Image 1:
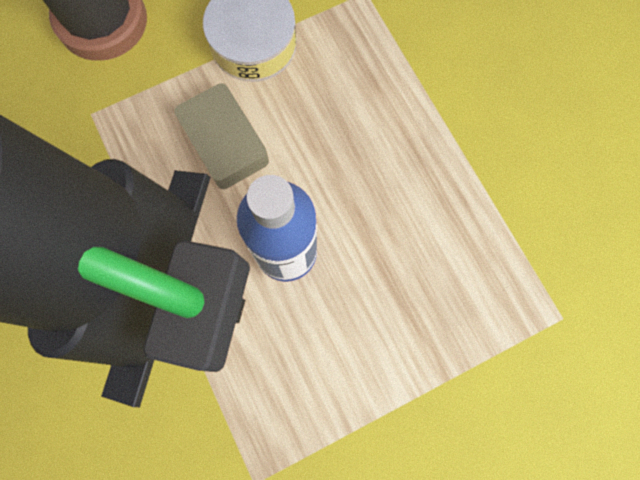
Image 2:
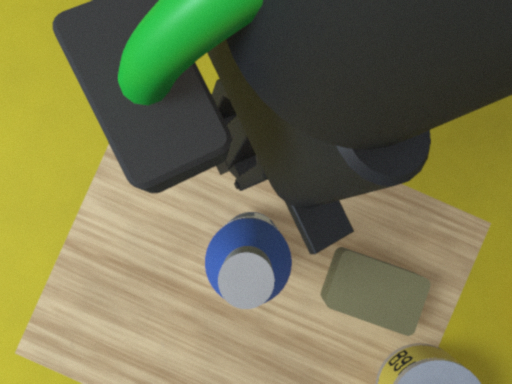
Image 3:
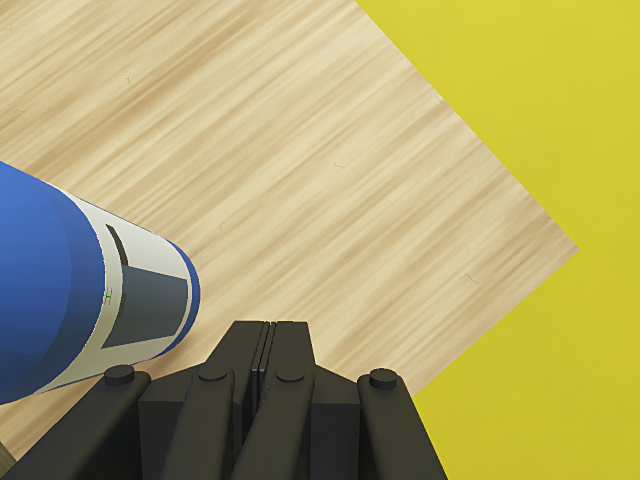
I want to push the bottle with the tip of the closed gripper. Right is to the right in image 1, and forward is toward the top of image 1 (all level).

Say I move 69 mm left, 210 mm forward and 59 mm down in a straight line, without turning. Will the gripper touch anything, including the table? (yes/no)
no
